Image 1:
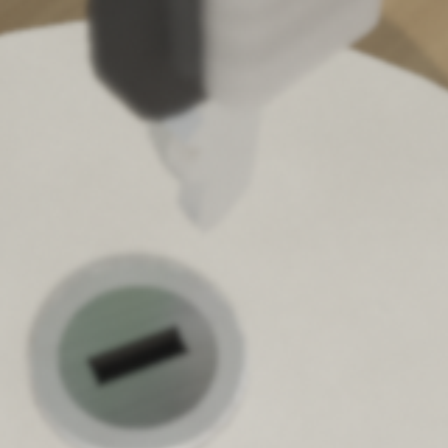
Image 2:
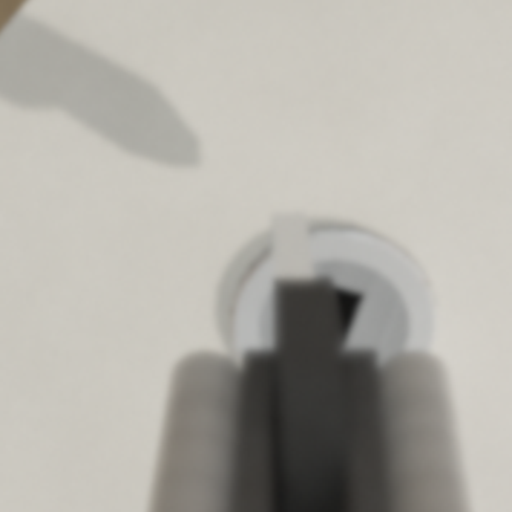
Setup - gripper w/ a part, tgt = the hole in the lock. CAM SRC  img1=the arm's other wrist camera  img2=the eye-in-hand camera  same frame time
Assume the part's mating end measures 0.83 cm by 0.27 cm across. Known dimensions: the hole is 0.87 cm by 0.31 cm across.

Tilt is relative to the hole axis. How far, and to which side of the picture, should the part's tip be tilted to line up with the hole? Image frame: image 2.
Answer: 2° to the right

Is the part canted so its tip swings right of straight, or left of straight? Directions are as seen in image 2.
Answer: Left

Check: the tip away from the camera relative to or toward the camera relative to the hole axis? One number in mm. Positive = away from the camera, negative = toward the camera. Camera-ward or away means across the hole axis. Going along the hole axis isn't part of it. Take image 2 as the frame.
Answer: -11.6

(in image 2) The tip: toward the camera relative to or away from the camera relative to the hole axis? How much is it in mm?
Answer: 11.6 mm toward

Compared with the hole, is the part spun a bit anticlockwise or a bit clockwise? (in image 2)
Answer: anticlockwise
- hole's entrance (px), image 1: (137, 355)
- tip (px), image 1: (203, 216)
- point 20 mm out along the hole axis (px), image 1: (131, 235)
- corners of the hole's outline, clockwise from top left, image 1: (85, 358), (176, 324), (190, 353), (98, 388)
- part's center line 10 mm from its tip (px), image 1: (209, 154)
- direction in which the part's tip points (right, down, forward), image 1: [-0.06, 0.36, 0.93]
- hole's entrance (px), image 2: (334, 328)
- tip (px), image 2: (287, 242)
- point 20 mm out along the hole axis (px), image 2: (342, 446)
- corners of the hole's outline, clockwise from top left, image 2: (333, 284), (365, 293), (335, 371), (304, 362)
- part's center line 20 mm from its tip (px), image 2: (298, 359)
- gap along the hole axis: 5.9 mm
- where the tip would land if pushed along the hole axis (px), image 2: (287, 216)
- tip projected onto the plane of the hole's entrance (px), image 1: (202, 251)

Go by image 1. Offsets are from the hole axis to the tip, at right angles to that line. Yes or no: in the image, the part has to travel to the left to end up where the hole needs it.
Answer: Yes

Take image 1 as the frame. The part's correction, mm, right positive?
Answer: -5.8 mm
